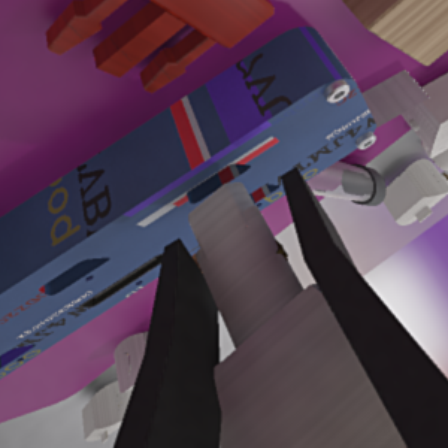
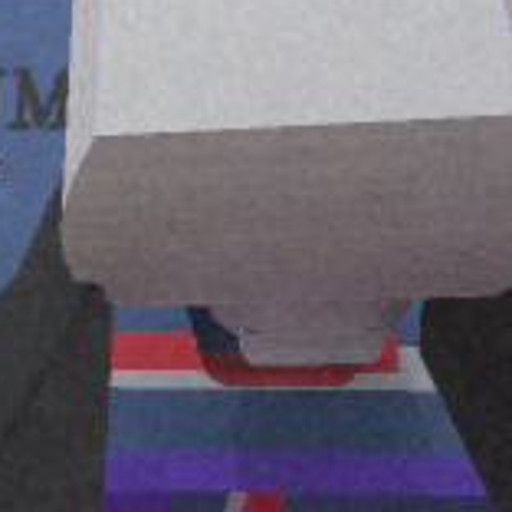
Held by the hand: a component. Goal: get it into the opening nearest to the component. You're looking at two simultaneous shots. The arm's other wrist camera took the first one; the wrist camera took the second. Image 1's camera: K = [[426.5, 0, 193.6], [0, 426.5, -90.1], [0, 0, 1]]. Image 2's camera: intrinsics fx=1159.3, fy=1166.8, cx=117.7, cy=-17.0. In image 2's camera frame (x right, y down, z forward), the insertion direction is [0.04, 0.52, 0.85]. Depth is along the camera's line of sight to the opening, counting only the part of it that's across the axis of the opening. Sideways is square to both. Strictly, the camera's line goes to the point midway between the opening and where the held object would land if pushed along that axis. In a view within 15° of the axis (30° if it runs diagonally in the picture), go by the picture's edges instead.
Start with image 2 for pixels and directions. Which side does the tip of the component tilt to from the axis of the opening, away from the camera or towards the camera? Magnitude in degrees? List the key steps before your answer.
If it were straight, the component would be seen about 17° from end-on
It's seen about 19° from end-on
Its rear end leans 19 - 17 = 2° away from the camera, so its tip points towards the camera
So: 2° towards

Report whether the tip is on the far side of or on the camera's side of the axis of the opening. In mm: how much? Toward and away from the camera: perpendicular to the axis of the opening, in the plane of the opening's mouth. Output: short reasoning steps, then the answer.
Image 2: tip at (309, 325), opening at (278, 334)
Image 1: tip at (211, 200), opening at (216, 182)
Let g be the gap along the axis, d the offset away from image 2's camera, and s the offset to the right in image 2
s ≈ 2.6 mm
In image 2 it looks 1.8 mm out along the axis: 0.27 g + 0.96 d - 0.04 s = 1.8
In image 1 it looks 3.3 mm out along the axis: 0.95 g + 0.32 d - 0.03 s = 3.3
Solving: g = 3.2 mm, d = 1.1 mm
So: 1.1 mm to the far side

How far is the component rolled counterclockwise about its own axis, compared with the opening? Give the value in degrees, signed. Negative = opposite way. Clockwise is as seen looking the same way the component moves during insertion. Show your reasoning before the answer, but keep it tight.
Across its tip, its midline runs from (230, 327) to (390, 322)
Matched to the opening, that would run from (230, 327) to (390, 323)
So it's rolled about 0°
So: 0

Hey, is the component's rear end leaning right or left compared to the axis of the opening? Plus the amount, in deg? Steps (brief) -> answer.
Tip at (309, 325)
50 mm back along its center line: (299, 64)
If it were straight, that would be at (392, 108)
The difference has a component of 102.0 px left
At about 16.0 px/mm, that's 102.0 / 16.0 = 6.4 mm
Its rear end leans asin(6.4 / 50) = 7° that way, so its tip points right
So: 7° left

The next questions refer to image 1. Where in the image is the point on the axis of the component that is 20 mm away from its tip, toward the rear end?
(256, 290)

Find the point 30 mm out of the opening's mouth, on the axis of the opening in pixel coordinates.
(271, 329)

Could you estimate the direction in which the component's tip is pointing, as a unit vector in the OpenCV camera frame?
[-0.47, -0.53, 0.70]

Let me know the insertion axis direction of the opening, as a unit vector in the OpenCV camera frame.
[-0.35, -0.56, 0.75]

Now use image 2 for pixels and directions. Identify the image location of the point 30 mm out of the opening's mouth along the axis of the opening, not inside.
(309, 234)

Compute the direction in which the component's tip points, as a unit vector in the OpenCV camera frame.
[0.15, 0.57, 0.81]

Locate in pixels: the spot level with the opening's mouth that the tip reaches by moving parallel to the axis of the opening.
(306, 333)

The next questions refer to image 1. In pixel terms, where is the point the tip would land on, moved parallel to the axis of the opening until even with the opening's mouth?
(207, 188)

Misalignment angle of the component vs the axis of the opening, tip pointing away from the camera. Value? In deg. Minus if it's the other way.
-2

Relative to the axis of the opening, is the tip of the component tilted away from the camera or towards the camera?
Towards
